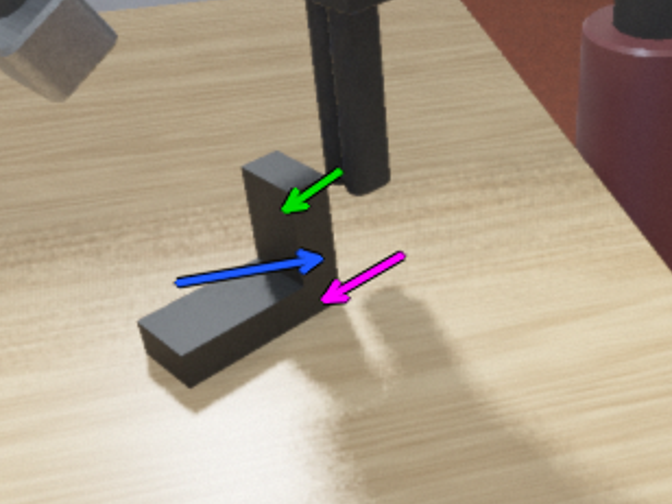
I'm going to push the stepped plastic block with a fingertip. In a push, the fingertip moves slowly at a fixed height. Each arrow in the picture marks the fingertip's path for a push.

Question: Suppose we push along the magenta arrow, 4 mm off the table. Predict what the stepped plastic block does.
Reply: It slides, and turns clockwise by about 10° (seen from above).
